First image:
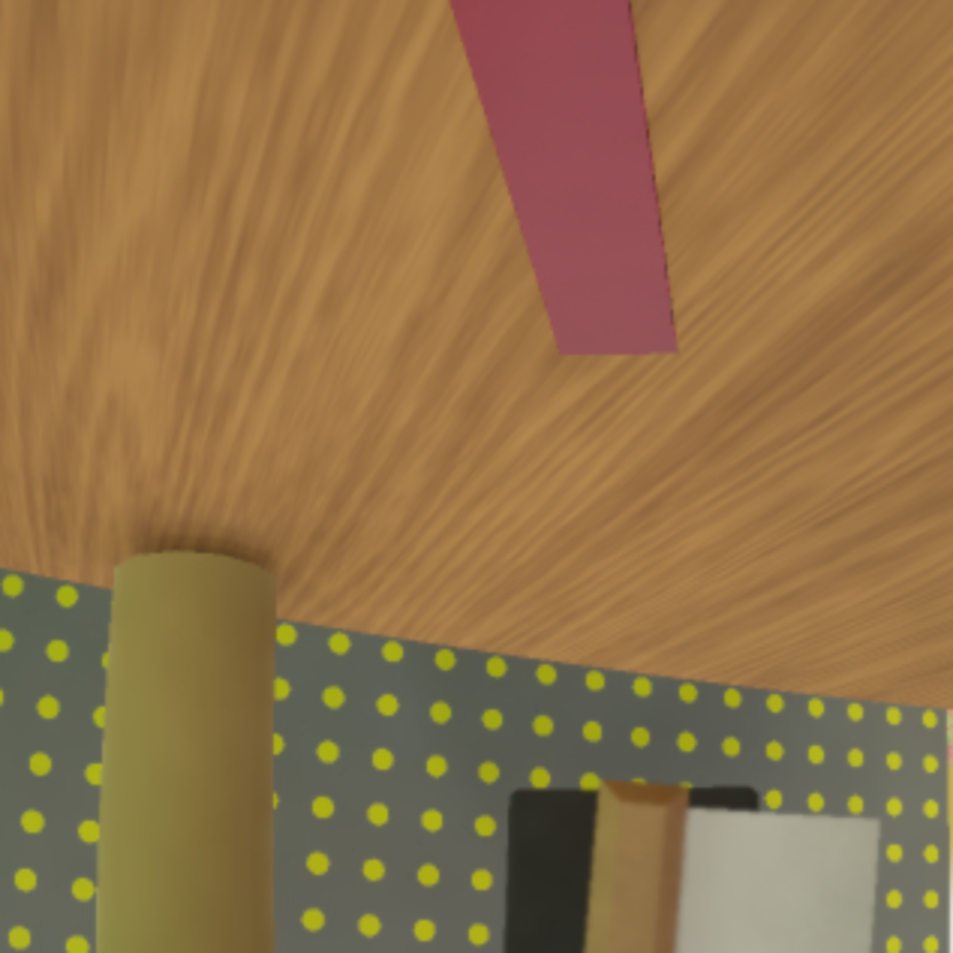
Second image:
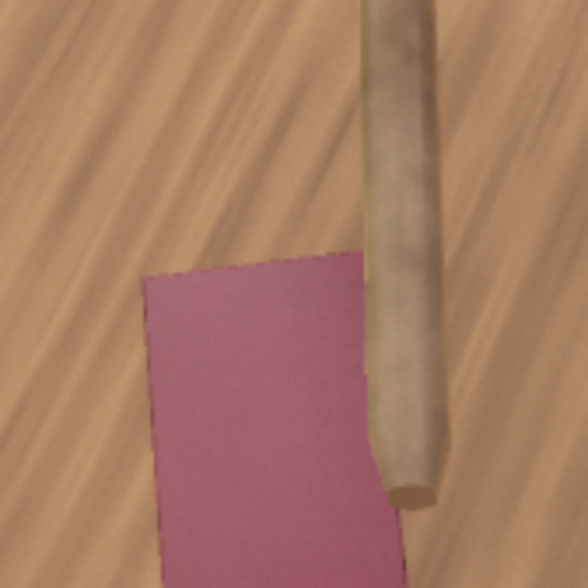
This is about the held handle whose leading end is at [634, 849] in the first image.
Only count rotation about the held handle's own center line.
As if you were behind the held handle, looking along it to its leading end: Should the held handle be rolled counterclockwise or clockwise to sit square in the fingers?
Counterclockwise
